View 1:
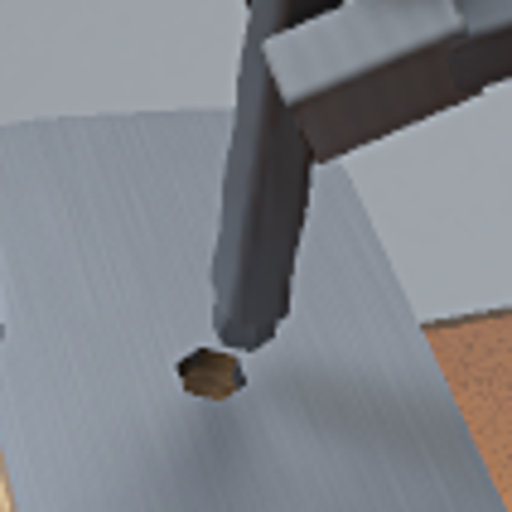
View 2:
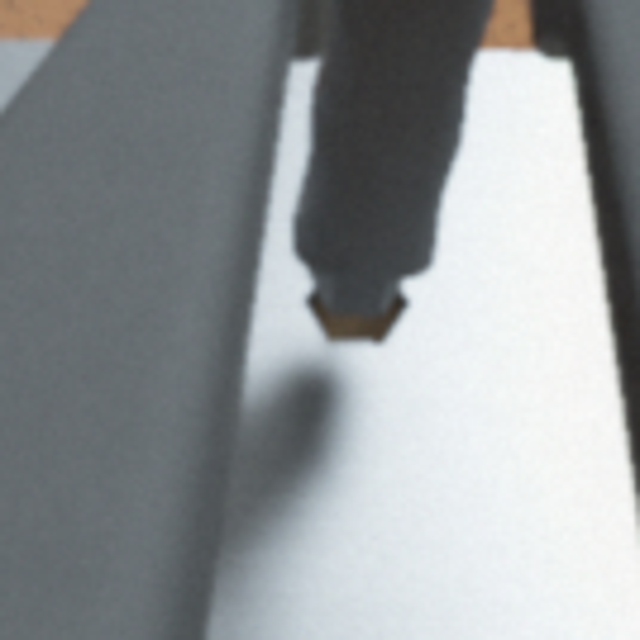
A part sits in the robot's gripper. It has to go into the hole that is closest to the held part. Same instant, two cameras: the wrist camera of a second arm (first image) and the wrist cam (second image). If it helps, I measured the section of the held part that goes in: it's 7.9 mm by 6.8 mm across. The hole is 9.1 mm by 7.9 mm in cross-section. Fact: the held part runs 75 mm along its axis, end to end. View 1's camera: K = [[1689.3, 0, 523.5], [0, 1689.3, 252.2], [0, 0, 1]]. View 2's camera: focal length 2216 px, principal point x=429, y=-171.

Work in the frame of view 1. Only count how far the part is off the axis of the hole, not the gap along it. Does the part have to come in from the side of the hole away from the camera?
Yes
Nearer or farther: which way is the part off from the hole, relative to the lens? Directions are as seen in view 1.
Farther
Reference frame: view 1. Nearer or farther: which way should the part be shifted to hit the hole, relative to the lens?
Nearer
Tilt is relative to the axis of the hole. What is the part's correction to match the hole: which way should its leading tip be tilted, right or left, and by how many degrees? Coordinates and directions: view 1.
Left, 2.9 degrees
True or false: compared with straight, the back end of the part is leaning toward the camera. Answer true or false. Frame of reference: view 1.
false
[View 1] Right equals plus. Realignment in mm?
-3 mm
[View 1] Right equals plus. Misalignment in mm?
3 mm
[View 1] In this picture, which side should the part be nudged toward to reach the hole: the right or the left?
It should be nudged toward the left.
